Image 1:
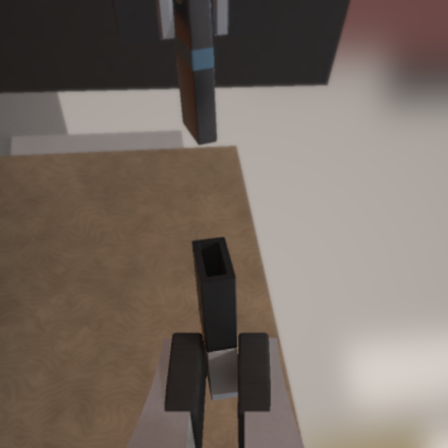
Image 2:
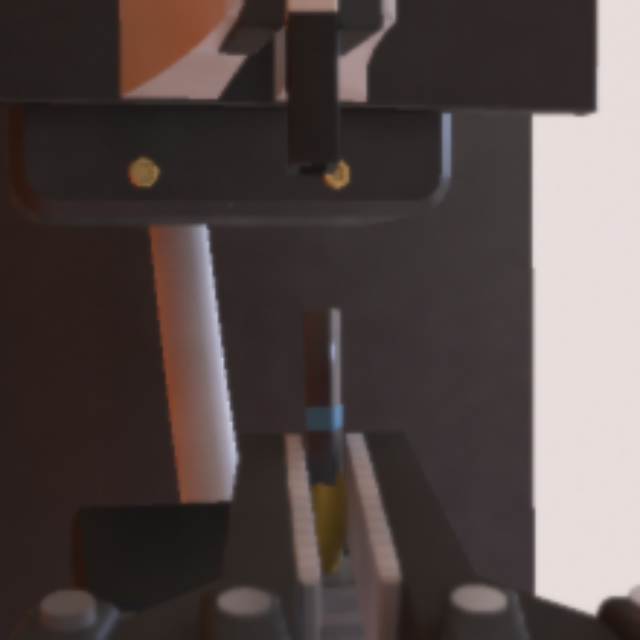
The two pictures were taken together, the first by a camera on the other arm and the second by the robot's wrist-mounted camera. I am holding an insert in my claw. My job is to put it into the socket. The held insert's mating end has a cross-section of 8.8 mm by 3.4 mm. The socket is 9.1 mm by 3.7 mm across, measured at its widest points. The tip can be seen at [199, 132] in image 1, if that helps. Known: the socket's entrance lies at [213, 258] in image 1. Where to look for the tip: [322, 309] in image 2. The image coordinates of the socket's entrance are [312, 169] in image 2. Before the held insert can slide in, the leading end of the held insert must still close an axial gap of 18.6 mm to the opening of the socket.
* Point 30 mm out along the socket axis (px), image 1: [201, 92]
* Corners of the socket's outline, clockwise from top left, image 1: [199, 244], [218, 241], [227, 274], [206, 277]
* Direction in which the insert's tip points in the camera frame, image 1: [0.01, 0.70, 0.72]
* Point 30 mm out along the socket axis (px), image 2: [314, 397]
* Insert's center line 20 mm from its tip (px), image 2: [324, 472]
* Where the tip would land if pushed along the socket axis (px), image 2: [320, 158]
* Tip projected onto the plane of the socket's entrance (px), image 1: [206, 222]
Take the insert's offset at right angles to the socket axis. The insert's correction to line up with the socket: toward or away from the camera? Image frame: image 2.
Away
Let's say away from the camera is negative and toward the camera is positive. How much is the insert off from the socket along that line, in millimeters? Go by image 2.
+10.8 mm
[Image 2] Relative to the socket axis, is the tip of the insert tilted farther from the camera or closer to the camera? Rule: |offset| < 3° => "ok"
ok
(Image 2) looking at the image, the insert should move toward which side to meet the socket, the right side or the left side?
the left side
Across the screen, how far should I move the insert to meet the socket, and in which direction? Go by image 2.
1.1 mm to the left
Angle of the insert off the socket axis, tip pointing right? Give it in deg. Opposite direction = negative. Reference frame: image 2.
0
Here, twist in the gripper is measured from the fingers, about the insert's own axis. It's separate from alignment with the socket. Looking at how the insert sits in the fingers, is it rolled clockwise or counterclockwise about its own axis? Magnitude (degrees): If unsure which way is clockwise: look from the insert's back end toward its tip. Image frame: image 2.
11° counterclockwise
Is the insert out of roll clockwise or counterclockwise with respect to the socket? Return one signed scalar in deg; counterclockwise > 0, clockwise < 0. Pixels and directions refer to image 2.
11
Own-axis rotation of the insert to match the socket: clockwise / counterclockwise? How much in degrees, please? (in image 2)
11° clockwise
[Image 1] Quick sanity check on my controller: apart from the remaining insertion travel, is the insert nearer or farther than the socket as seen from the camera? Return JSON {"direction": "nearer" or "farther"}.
{"direction": "farther"}
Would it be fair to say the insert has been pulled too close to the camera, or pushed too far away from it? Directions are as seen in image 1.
pushed
